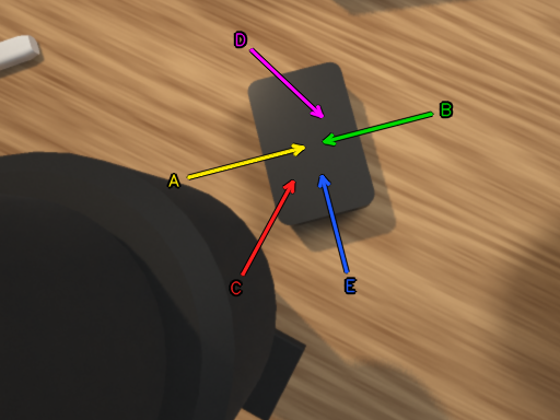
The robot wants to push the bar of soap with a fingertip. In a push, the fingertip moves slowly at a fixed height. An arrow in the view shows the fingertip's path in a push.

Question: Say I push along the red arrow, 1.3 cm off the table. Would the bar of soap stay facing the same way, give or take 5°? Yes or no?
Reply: No
